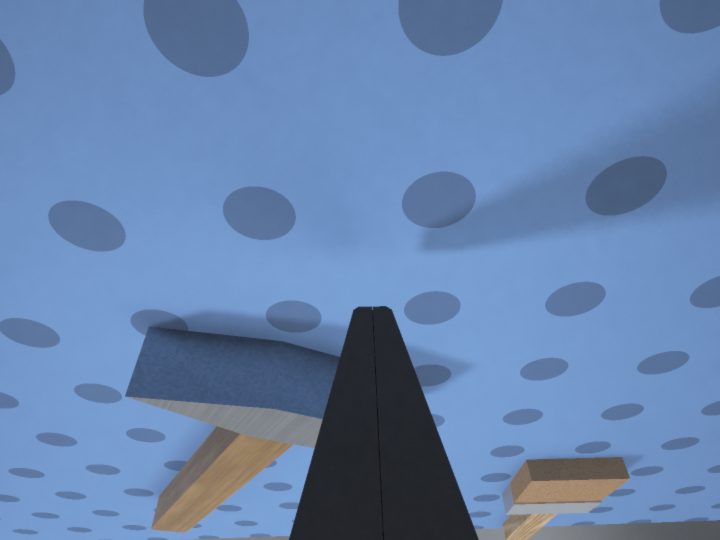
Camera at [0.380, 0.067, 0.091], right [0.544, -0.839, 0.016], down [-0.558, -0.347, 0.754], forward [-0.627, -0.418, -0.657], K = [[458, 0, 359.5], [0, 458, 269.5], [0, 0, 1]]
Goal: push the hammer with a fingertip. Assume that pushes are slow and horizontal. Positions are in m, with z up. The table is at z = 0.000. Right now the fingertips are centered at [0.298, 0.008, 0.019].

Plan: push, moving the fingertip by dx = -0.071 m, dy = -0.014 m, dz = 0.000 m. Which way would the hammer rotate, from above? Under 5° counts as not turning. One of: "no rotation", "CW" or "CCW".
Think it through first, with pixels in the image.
The push goes from [372, 313] to [298, 418].
In the image, it goes mostly down.
The center of mass is at [291, 409]. Projected to the push's height, it's at [290, 425].
The push's line passes through the center of mass.
Pushing down, through the center of mass, slides it with almost no turn.
Answer: no rotation
